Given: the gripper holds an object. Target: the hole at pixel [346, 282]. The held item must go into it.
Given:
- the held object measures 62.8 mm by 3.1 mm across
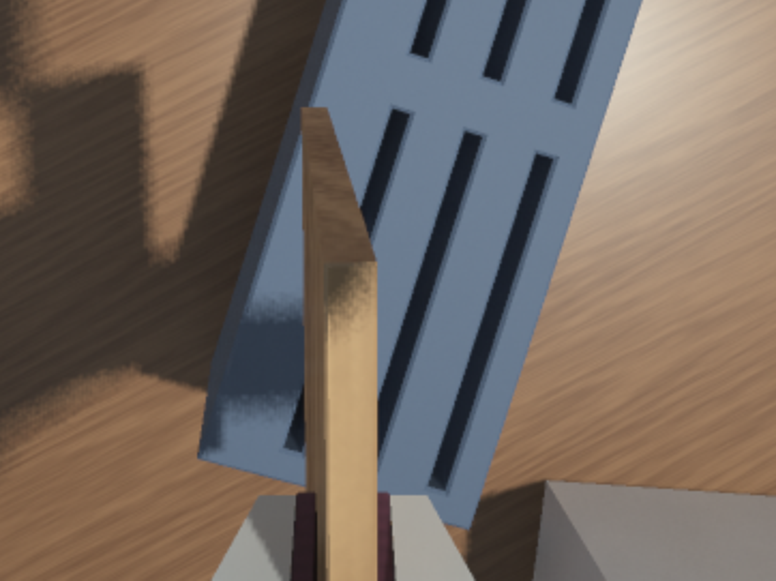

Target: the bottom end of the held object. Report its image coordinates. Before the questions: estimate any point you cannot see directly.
(316, 355)
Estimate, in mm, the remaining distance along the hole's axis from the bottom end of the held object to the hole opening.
43.7 mm
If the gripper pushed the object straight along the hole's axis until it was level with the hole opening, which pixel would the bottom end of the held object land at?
(301, 258)
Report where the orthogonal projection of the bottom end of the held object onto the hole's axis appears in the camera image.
(378, 388)
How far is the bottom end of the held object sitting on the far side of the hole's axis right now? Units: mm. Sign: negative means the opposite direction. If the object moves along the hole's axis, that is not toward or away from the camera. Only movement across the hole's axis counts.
-6.1
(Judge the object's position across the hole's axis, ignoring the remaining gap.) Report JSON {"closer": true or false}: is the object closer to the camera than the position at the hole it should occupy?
{"closer": true}
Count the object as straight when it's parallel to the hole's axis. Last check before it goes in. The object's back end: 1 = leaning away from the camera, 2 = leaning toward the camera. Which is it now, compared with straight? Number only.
1
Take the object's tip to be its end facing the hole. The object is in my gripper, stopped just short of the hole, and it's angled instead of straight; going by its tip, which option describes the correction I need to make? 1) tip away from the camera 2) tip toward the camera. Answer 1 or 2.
1
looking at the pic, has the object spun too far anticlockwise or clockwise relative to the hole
anticlockwise
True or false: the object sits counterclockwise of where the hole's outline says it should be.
True.
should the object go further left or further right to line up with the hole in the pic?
further right
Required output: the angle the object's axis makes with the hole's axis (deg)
4
